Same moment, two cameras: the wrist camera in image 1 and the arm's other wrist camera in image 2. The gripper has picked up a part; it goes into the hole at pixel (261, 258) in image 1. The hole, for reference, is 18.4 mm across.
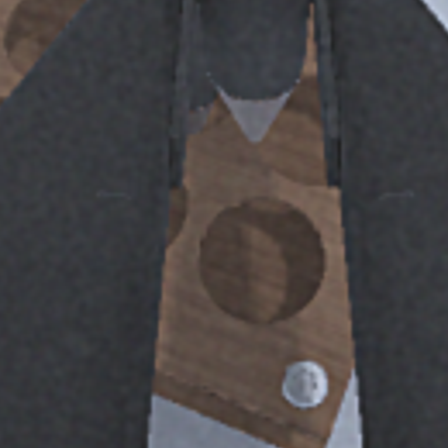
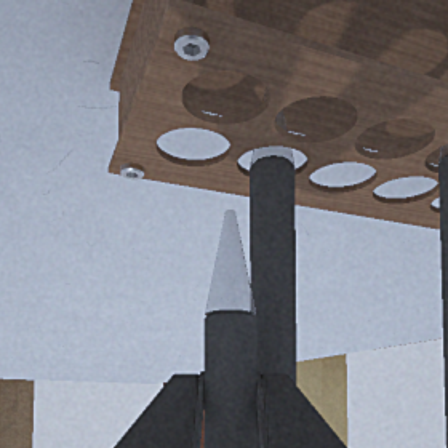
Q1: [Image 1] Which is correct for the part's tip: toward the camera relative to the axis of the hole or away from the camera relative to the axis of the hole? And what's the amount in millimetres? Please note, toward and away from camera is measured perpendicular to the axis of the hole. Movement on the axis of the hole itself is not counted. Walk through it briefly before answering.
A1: Image 1: tip at (255, 134), hole at (261, 258)
Image 2: tip at (230, 211), hole at (225, 99)
Let g be the gap along the axis, d the offset away from image 1's camera, and s the offset to the right in image 1
s ≈ -1.1 mm
In image 1 it looks 16.1 mm out along the axis: 0.27 g + 0.96 d + 0.01 s = 16.1
In image 2 it looks 22.4 mm out along the axis: 0.85 g + 0.53 d = 22.4
Solving: g = 19.3 mm, d = 11.4 mm
So: Away, 11.4 mm
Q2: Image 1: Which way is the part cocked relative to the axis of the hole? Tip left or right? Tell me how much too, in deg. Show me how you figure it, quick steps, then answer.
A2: Tip at (255, 134)
30 mm back along its center line: (255, 31)
If it were straight, that would be at (255, 32)
The difference has a component of 0.0 px left
At about 8.99 px/mm, that's 0.0 / 8.99 = 0.0 mm
Its back end leans asin(0.0 / 30) = 0° that way
So: 0°
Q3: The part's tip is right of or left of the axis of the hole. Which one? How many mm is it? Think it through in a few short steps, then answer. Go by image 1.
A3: Tip at (255, 134), hole at (261, 258)
Gap along the axis ≈ 19.4 mm
Pushed straight in, it lands at (255, 183)
Its miss has a component of 7.6 px left
Scale that way ≈ 6.84 px/mm
Offset = 7.6 / 6.84 = 1.1 mm
So: Left, 1.1 mm
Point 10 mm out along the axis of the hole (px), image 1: (262, 237)
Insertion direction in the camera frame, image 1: [0.00, 0.50, 0.86]
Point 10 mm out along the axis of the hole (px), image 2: (225, 146)
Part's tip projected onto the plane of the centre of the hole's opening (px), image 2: (230, 129)
